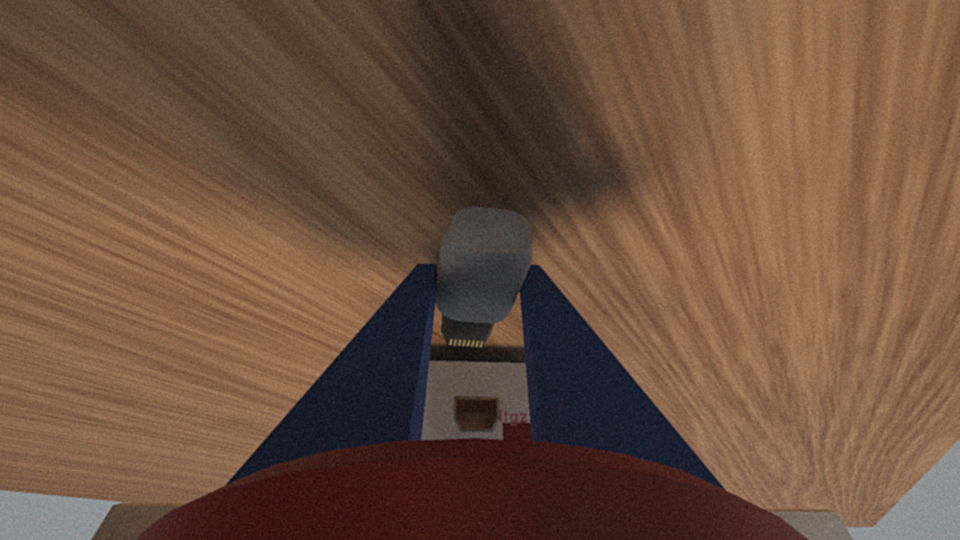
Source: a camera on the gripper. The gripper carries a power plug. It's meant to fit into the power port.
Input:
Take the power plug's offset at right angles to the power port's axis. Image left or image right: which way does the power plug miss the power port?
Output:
Image left
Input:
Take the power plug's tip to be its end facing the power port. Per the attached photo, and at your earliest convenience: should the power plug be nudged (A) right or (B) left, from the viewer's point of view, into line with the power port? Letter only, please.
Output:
A
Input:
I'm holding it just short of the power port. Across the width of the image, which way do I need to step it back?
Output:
To the right.
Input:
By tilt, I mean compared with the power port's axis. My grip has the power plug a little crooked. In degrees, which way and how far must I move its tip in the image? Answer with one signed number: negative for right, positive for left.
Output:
-5.8°
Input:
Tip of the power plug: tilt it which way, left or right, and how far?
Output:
5.8° to the right
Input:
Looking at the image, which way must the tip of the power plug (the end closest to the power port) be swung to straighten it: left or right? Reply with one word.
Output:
right
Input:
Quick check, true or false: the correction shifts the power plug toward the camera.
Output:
True
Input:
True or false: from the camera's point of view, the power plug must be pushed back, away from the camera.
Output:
False
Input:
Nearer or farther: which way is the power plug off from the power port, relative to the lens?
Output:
Farther
